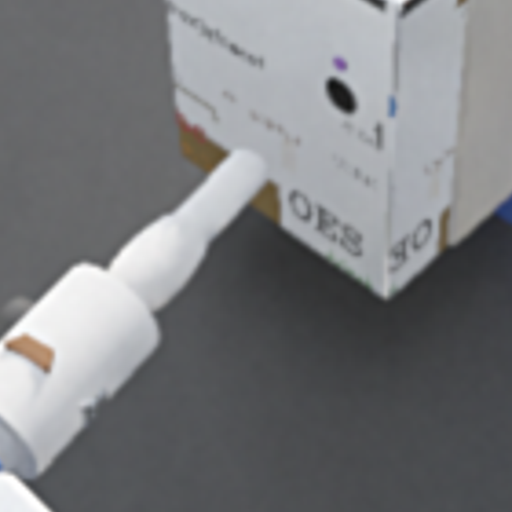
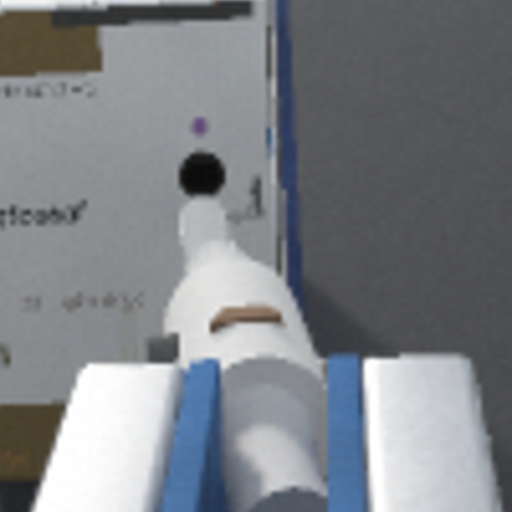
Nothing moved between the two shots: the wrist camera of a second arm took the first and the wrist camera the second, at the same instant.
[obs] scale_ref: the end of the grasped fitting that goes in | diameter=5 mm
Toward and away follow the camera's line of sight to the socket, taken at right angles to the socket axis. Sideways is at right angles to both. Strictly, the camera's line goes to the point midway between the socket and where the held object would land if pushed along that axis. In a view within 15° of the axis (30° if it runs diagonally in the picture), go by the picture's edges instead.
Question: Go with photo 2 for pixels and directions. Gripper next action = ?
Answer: Swing the grasped fitting's tail end 8 degrees to the left, pivoting on its tip. Move the grasped fitting 0.6 mm to the left and 0.9 mm further from the camera. Then push it straight in.
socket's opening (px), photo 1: (340, 96)
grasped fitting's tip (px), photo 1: (252, 165)
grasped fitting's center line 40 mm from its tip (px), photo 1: (15, 411)
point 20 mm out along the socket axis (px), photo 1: (224, 185)
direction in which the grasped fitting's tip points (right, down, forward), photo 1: [0.53, -0.58, 0.62]
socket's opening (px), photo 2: (201, 175)
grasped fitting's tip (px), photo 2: (202, 220)
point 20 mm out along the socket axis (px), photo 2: (194, 243)
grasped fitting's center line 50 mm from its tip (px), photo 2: (274, 483)
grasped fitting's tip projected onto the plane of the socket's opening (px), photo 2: (207, 167)
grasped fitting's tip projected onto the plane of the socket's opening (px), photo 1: (345, 93)
